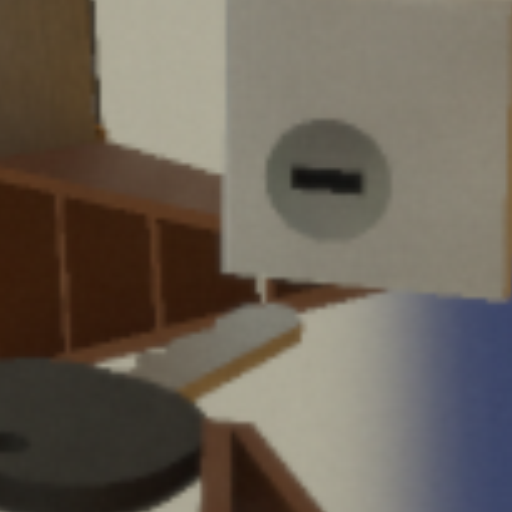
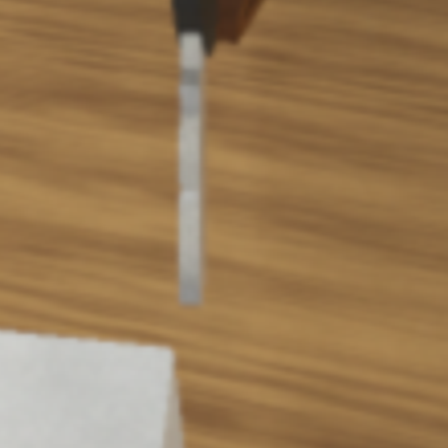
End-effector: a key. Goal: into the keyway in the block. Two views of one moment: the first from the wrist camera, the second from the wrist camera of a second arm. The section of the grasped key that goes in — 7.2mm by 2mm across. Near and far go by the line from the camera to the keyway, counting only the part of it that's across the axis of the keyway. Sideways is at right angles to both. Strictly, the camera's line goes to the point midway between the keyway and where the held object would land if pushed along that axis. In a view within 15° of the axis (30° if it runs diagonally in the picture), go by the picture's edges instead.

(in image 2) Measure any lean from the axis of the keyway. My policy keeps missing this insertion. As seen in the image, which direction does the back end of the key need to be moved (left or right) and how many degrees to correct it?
Right, 7 degrees

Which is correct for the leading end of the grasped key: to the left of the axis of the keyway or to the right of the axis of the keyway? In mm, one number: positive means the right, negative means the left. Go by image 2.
11.3

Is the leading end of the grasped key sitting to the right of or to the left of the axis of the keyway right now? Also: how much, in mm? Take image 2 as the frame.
Right, 11.3 mm

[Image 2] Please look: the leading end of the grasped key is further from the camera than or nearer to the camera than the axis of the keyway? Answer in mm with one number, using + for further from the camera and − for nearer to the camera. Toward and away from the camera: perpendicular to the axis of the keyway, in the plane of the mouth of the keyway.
-4.5

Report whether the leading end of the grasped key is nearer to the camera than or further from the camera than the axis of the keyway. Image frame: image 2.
Nearer

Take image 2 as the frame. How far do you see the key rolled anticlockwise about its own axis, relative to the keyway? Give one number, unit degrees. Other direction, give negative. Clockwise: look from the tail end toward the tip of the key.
-3

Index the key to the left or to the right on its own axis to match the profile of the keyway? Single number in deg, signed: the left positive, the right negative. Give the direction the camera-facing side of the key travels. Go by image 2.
-3

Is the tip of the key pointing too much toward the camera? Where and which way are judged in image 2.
No
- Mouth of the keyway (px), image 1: x=327, y=180
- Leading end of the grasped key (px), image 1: x=284, y=315
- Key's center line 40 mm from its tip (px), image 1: x=51, y=435
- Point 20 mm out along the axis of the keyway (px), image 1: x=295, y=243
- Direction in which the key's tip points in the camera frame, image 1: [0.55, 0.00, 0.84]
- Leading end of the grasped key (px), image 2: x=191, y=305
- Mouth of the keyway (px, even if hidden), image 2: x=66, y=383
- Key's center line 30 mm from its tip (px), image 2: x=193, y=26
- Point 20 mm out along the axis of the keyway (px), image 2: x=95, y=211
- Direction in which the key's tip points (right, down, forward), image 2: [-0.05, 0.94, -0.34]
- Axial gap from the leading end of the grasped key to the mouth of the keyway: 8.3 mm
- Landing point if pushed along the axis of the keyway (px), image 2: x=182, y=383
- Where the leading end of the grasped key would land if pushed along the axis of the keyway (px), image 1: x=297, y=286

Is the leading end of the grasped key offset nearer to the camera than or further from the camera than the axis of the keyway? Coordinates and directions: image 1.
Further
